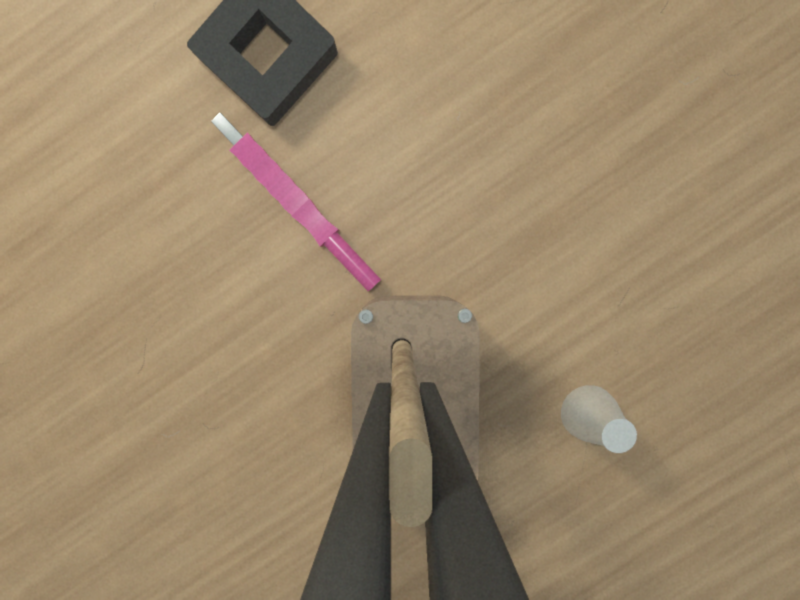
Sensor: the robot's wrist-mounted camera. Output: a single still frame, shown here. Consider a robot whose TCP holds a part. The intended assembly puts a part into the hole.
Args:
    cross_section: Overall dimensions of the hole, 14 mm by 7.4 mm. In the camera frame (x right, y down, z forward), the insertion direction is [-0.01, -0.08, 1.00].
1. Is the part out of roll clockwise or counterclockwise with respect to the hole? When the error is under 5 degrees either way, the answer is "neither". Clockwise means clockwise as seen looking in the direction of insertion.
neither
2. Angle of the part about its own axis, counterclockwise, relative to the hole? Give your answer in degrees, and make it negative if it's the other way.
0
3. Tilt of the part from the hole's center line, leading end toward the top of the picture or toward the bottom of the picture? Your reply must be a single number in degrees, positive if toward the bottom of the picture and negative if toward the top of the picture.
0
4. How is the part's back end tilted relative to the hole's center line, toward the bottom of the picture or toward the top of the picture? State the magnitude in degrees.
0 degrees
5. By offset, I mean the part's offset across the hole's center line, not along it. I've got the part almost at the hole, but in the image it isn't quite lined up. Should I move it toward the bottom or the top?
bottom
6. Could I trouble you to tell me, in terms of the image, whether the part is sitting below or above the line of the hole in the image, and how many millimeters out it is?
Above, 4.1 mm
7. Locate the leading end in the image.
[402, 360]
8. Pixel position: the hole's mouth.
[401, 357]
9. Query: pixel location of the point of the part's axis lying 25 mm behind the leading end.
[403, 382]
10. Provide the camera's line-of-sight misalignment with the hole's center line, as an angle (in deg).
12
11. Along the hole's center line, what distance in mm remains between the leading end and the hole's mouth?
Can't tell exactly when looking along the axis: about 14 to 31 mm. A side view would help.
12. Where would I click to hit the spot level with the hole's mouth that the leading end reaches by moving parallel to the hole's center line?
[401, 346]
